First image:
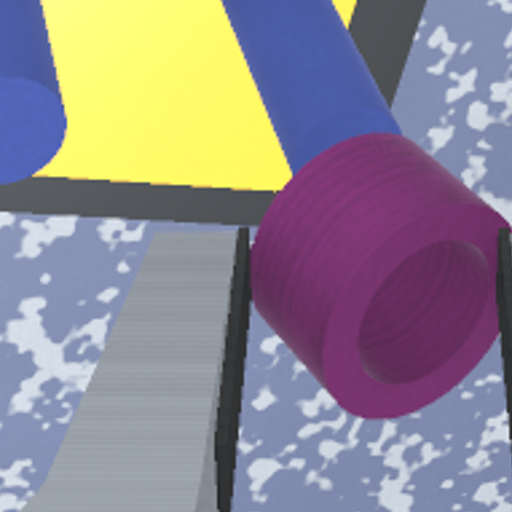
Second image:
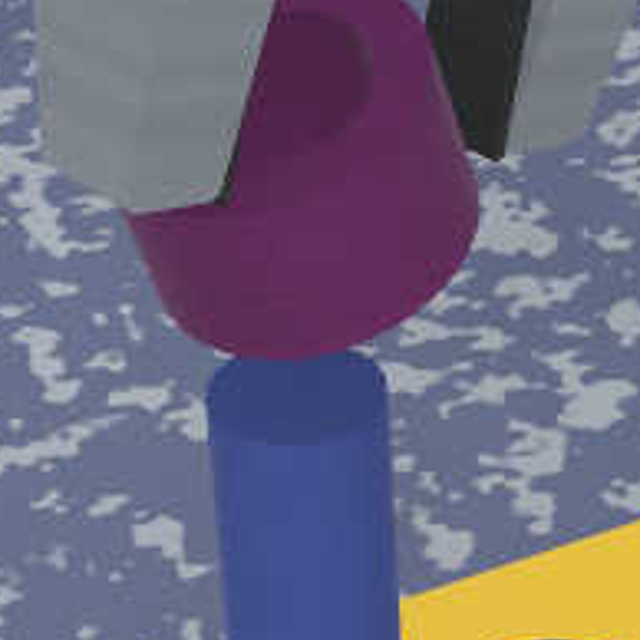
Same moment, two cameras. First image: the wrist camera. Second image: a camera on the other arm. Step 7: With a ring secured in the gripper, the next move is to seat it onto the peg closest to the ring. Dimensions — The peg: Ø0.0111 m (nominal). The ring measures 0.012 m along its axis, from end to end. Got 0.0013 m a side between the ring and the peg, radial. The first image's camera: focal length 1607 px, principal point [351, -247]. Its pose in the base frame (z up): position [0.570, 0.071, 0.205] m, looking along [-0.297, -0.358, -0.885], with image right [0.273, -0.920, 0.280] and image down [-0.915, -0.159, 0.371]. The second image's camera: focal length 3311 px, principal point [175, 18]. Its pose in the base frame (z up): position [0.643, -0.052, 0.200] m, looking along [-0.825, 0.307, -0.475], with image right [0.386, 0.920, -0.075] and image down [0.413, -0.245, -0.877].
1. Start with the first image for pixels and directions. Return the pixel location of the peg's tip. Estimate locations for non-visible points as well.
[348, 157]
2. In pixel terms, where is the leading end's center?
[344, 233]
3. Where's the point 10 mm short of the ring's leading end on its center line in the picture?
[410, 297]
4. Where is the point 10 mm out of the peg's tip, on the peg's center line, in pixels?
[380, 224]
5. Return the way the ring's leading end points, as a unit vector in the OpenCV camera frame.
[-0.55, -0.31, 0.78]
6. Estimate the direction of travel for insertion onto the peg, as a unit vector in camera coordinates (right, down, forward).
[-0.28, -0.37, 0.89]
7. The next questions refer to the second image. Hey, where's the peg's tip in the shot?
[296, 391]
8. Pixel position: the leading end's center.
[316, 235]
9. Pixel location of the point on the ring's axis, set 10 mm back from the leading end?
[270, 117]
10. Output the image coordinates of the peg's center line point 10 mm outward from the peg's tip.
[286, 251]
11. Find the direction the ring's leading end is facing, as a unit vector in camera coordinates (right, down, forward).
[0.29, 0.73, 0.62]
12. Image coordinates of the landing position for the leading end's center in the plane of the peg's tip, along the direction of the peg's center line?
[324, 364]
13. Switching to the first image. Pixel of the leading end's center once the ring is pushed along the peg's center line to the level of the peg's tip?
[317, 170]
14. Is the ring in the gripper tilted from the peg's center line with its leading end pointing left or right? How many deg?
Left, 17 deg
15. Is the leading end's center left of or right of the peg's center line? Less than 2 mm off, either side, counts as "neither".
Left
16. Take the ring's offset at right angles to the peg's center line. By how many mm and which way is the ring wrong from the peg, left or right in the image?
3 mm left
